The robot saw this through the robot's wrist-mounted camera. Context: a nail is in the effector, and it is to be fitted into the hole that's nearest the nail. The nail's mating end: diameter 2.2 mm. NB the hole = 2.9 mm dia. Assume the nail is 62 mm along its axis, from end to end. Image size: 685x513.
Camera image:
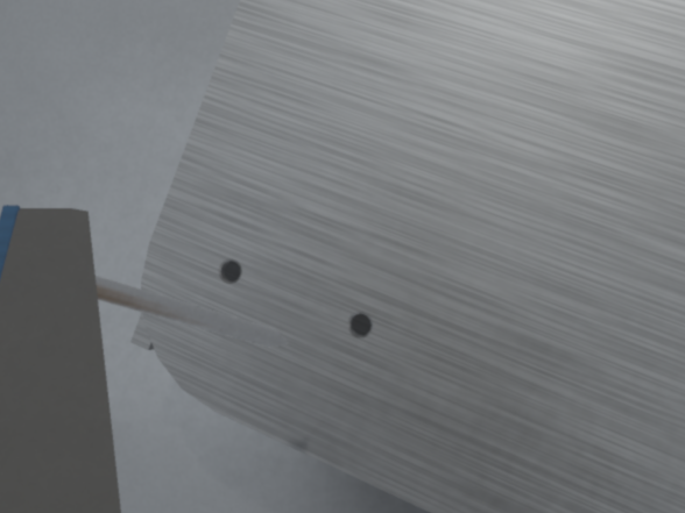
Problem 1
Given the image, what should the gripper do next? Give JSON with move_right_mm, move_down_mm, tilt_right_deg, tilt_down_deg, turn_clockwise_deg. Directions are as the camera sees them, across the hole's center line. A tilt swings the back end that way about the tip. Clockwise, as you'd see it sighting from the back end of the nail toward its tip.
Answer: {"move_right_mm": 4.7, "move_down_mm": -1.4, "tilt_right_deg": 21, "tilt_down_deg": 12, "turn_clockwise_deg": 0}
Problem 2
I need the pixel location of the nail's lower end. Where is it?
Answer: (287, 342)
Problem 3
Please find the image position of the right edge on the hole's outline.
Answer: (371, 324)
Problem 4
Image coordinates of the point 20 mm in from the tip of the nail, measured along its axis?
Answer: (175, 310)
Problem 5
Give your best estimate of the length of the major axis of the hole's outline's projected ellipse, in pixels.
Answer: 22 px
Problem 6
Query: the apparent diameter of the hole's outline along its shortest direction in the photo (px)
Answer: 21 px
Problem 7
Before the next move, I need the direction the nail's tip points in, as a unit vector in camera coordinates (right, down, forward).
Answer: [0.62, 0.34, 0.70]
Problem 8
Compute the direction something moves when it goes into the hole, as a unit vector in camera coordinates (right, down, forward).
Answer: [0.30, 0.18, 0.94]
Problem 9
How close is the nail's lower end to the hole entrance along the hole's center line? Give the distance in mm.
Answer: Unclear when looking along the axis: probably 10 to 26 mm. A side view would settle it.
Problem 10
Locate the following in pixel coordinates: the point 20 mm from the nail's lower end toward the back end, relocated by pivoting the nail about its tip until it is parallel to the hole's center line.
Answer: (237, 352)
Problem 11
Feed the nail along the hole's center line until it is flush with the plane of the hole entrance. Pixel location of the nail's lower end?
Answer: (326, 334)
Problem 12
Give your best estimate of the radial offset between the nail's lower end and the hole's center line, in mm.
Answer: 4.9 mm
